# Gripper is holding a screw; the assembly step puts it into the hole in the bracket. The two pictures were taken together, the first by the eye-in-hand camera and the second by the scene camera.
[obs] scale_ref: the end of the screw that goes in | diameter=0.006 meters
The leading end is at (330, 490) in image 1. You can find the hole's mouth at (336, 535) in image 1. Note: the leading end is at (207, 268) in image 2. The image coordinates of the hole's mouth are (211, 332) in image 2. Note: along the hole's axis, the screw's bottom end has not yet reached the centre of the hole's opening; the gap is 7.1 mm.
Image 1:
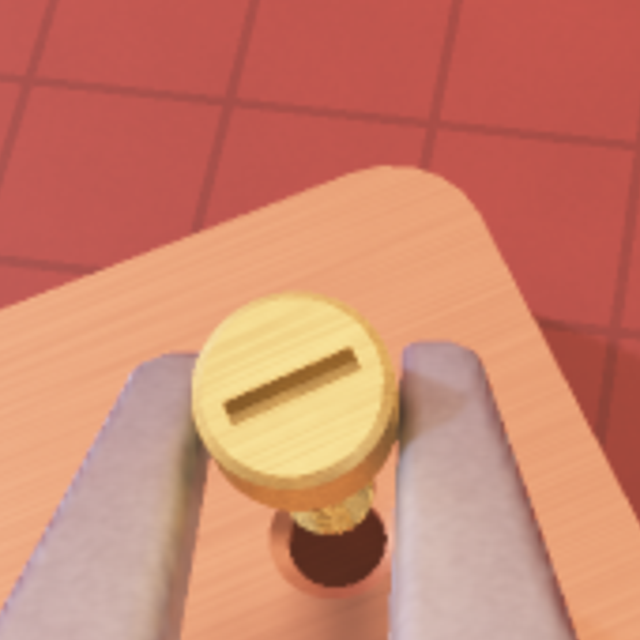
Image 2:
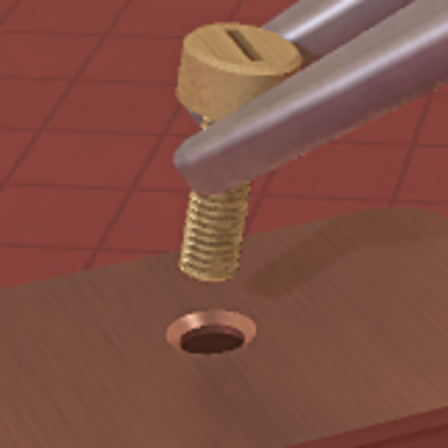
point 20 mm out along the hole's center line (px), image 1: (307, 398)
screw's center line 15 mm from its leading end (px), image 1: (308, 430)
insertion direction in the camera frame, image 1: [0.03, 0.57, 0.82]
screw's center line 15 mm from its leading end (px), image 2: (229, 133)
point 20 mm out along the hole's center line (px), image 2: (199, 152)
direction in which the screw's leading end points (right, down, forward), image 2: [-0.18, 0.90, 0.39]
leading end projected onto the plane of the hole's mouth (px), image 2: (211, 330)
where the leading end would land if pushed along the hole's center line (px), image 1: (339, 535)
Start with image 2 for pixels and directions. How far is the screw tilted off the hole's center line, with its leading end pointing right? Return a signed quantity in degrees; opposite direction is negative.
-11
